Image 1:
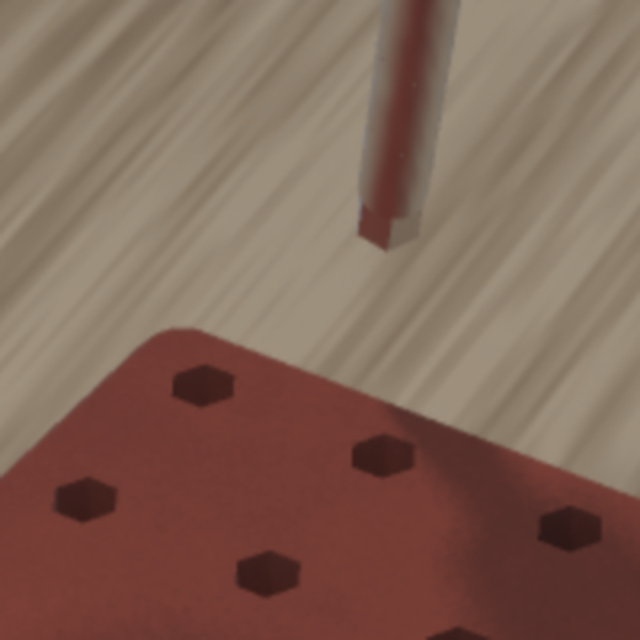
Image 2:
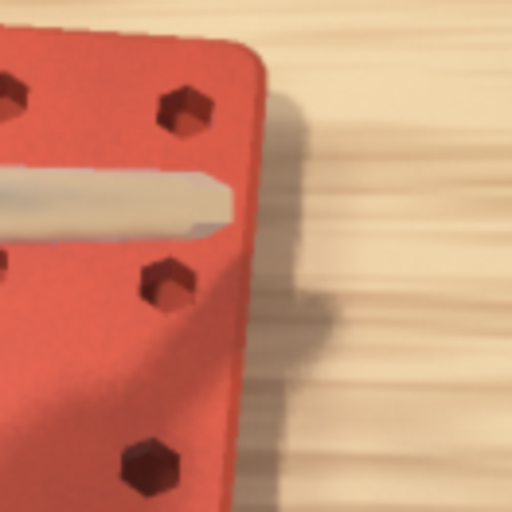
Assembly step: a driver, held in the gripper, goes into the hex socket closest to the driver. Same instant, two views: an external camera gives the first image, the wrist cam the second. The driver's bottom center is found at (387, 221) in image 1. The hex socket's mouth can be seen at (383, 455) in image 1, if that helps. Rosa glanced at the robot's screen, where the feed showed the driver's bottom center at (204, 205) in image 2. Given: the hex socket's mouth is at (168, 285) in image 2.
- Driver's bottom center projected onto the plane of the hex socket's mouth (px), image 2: (185, 286)
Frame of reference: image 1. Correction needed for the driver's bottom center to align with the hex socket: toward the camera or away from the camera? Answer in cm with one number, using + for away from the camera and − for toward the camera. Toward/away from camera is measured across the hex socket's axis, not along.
-0.17
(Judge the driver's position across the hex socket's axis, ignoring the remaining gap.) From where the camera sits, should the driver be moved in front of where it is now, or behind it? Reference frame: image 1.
in front
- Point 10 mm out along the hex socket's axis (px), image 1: (381, 381)
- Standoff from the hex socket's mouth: 2.98 cm
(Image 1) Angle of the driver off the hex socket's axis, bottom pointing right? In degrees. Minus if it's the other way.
-4
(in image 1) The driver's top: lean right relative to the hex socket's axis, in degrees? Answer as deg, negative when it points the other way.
4
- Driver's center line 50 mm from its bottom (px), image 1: (416, 34)
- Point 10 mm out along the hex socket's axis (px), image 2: (173, 260)
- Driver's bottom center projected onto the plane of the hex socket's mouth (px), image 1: (393, 445)
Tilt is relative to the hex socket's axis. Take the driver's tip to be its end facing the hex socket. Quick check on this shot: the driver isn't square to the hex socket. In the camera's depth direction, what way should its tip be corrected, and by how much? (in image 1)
Toward the camera, 32°
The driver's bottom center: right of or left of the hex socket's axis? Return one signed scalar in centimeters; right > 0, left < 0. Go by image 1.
0.10
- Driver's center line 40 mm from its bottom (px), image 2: (30, 205)
